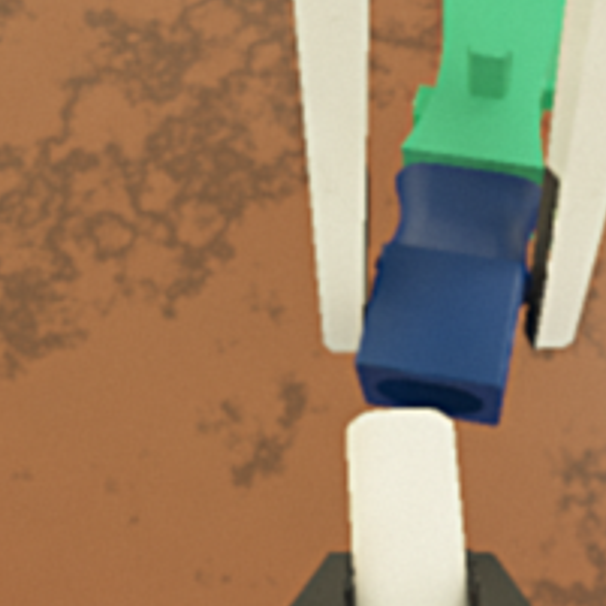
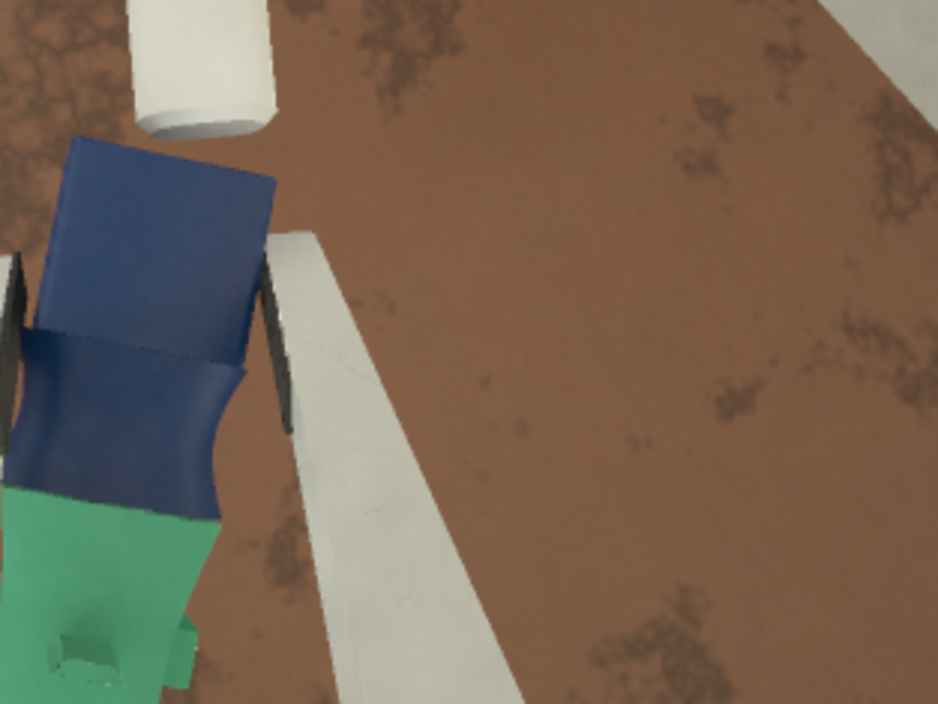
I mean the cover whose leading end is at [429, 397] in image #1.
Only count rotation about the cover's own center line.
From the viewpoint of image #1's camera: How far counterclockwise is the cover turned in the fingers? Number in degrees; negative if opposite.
9

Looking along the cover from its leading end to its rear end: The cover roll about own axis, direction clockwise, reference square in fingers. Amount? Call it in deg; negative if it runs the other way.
-9

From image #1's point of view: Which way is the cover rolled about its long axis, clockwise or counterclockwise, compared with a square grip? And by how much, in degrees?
9° counterclockwise
